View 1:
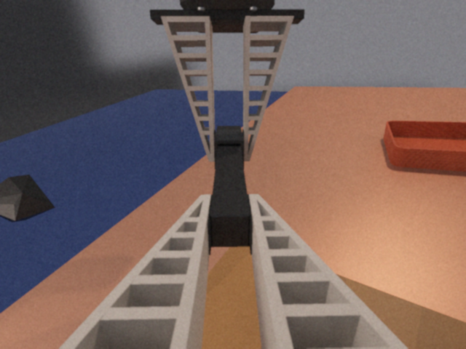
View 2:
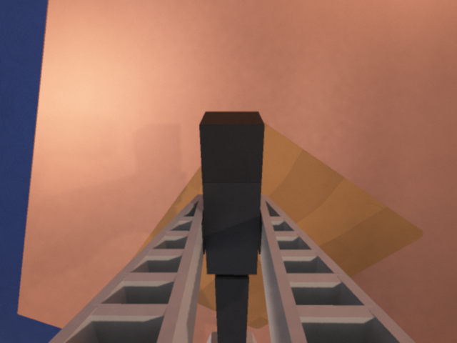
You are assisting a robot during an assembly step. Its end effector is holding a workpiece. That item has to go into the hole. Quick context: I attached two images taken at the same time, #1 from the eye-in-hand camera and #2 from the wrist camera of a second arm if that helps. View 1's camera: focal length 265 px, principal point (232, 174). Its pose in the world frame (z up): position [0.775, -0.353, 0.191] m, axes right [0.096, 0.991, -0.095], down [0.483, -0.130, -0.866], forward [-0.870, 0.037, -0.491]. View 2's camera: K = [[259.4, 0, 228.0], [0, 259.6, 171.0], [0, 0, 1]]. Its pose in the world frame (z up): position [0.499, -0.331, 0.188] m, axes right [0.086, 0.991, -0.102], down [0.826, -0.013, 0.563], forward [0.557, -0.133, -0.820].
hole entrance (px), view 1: (229, 154)
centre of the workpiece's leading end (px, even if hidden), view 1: (229, 157)
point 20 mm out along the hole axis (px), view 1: (229, 162)
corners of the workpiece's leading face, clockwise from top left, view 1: (218, 147), (239, 147), (239, 166), (219, 166)
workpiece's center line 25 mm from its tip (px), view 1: (229, 170)
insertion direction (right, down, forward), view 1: [-0.02, -0.33, 0.95]
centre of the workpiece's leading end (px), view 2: (231, 264)
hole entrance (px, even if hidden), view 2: (231, 257)
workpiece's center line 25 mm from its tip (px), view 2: (231, 298)
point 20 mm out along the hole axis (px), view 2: (231, 288)
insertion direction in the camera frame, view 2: [-0.01, -0.91, -0.41]
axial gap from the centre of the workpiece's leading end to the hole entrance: 5 mm
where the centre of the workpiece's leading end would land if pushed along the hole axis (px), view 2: (231, 257)
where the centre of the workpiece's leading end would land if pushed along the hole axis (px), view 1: (229, 155)
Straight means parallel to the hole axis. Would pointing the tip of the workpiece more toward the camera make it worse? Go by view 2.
Yes
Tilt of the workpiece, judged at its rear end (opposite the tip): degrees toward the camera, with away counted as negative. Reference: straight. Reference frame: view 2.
-4°
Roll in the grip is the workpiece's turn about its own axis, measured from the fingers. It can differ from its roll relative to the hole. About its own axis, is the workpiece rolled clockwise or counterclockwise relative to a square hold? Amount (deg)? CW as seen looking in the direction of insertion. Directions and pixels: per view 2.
0°
